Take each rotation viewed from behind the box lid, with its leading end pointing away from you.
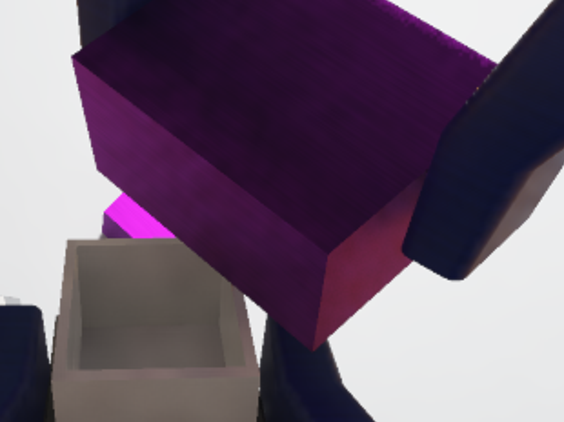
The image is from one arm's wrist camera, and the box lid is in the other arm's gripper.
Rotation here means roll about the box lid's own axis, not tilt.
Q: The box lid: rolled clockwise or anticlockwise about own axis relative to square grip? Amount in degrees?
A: 5° clockwise
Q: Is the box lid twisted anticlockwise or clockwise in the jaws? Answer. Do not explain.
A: clockwise
